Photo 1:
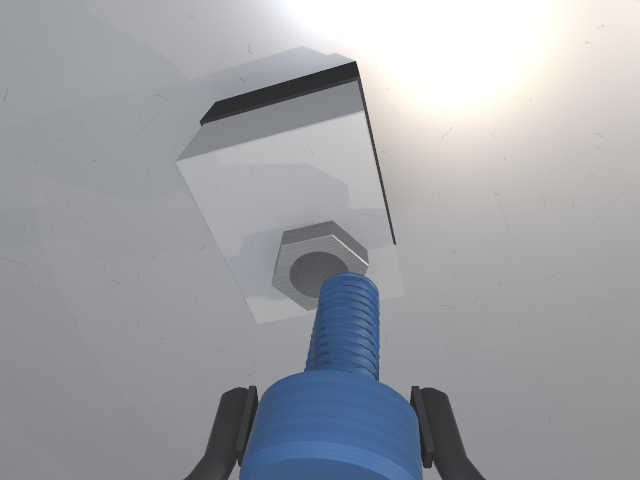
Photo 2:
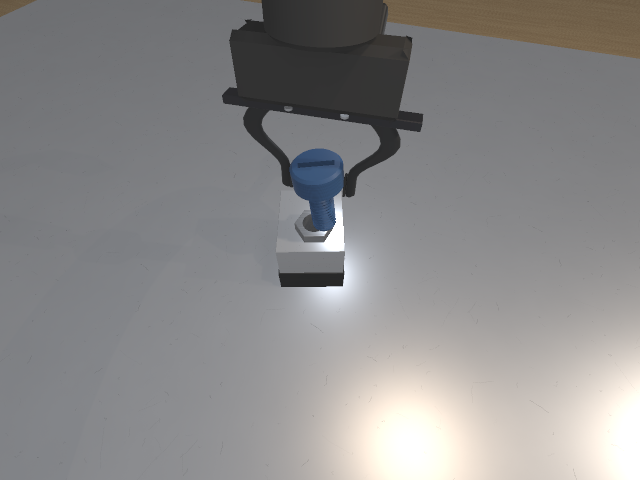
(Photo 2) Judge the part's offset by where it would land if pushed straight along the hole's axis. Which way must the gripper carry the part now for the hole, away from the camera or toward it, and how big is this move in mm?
Away from the camera, 5.2 mm.
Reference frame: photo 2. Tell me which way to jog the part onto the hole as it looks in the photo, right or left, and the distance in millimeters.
Left, 9.1 millimeters
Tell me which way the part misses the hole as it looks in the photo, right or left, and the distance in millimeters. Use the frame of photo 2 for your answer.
Right, 9.1 millimeters
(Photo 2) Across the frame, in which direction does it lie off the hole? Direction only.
right
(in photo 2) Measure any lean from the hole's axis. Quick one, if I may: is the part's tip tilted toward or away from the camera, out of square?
Toward
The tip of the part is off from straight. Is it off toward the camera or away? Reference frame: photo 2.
toward
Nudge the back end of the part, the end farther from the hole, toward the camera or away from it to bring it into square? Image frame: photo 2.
Toward the camera
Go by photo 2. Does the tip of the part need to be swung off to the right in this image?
No.
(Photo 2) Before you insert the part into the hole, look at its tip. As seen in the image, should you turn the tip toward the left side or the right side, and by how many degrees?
The left side, 5.9 degrees
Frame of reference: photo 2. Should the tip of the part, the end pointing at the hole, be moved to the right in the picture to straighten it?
No
